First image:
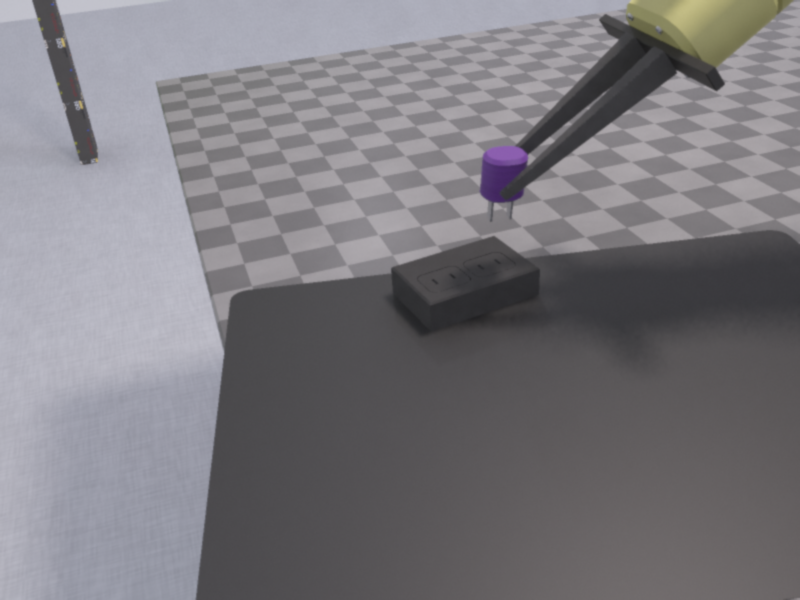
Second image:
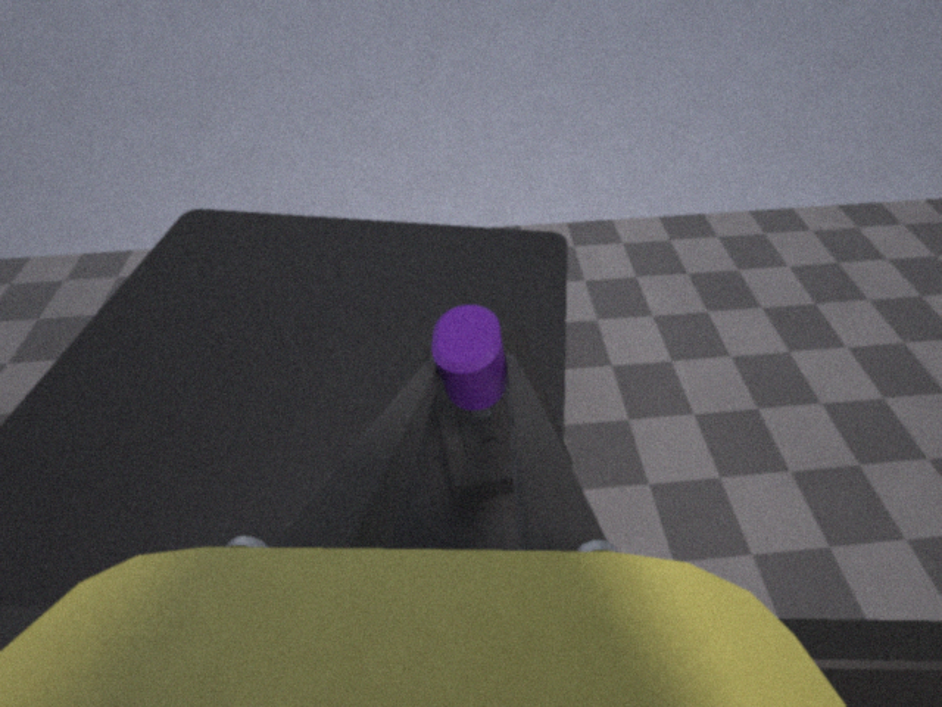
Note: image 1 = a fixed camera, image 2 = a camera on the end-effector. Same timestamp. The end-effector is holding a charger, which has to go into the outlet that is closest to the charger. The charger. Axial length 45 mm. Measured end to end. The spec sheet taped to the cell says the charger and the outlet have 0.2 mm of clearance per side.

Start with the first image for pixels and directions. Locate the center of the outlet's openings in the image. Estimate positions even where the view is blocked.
(489, 264)
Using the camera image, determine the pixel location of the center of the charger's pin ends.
(499, 218)
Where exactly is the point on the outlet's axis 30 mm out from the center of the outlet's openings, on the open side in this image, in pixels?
(489, 223)
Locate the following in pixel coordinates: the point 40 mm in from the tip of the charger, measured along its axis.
(505, 161)
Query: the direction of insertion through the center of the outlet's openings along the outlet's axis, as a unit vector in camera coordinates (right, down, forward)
[0.06, 0.84, 0.54]
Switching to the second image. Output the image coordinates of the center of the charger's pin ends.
(482, 401)
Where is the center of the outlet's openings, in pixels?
(486, 427)
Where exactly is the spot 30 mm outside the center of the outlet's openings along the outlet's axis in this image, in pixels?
(486, 392)
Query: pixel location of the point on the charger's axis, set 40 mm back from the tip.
(467, 343)
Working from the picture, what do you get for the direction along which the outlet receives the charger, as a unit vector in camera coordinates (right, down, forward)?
[0.01, 0.62, 0.79]
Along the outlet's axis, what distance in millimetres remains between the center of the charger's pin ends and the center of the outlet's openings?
32.8 mm
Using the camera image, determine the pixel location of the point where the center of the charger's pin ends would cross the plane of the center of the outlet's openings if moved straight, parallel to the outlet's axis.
(483, 439)
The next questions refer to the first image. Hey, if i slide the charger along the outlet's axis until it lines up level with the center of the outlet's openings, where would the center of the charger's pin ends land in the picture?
(498, 263)
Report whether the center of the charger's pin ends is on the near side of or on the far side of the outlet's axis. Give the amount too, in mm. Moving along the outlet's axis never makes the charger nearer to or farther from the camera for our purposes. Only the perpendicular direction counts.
Far side, 0.8 mm
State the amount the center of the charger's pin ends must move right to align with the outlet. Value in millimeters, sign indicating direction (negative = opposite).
-6.3
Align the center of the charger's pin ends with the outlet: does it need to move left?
Yes
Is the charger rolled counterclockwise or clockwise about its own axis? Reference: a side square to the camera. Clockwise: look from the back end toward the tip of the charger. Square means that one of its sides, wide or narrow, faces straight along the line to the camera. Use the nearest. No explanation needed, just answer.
Counterclockwise
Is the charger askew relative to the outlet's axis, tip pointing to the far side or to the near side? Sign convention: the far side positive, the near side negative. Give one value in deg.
5
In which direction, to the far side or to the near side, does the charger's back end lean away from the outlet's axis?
Near side
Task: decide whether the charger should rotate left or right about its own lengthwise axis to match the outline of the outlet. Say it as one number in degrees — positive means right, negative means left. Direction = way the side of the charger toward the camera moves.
14
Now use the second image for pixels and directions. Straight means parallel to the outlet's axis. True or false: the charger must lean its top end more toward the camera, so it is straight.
False
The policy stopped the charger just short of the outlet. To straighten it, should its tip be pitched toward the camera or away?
Its tip should be pitched toward the camera.
